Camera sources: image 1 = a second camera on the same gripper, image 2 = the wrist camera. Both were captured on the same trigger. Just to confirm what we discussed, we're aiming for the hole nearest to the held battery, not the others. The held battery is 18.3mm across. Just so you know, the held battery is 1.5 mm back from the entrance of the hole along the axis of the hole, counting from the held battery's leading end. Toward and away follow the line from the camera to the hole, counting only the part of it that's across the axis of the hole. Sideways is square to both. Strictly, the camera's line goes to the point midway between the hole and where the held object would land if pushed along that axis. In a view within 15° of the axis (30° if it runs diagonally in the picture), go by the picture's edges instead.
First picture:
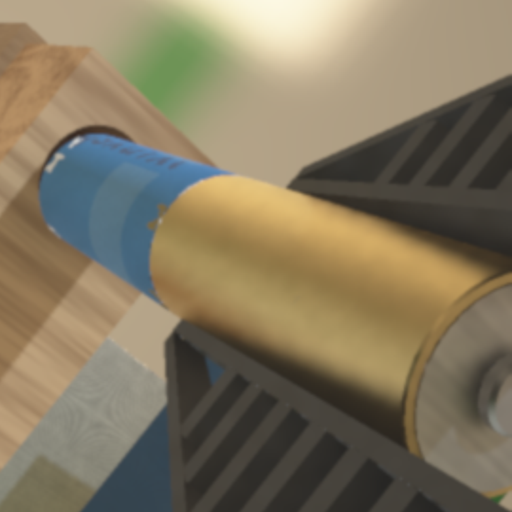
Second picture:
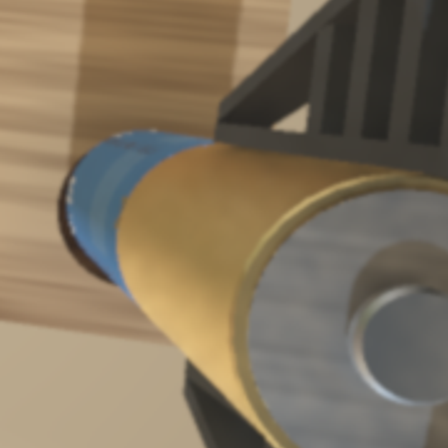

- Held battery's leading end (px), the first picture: (91, 190)
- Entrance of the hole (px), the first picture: (93, 183)
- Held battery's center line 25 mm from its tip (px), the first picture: (183, 233)
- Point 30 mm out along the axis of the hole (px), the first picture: (209, 235)
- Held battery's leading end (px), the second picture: (143, 204)
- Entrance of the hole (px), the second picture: (136, 212)
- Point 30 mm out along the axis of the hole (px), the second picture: (204, 253)
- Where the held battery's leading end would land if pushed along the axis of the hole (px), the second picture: (140, 202)
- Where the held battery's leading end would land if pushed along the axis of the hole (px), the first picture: (86, 188)

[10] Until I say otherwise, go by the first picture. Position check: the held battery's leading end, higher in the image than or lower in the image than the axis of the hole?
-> Lower

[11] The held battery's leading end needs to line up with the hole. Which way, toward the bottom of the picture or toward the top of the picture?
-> Up

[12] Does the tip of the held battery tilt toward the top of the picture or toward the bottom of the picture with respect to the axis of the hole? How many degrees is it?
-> 0°

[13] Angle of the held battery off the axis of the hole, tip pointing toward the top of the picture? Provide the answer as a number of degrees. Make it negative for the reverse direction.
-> 0

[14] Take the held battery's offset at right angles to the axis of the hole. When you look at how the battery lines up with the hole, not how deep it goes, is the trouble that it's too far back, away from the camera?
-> No

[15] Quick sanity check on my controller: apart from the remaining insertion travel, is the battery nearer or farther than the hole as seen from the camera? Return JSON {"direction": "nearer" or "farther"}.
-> {"direction": "nearer"}
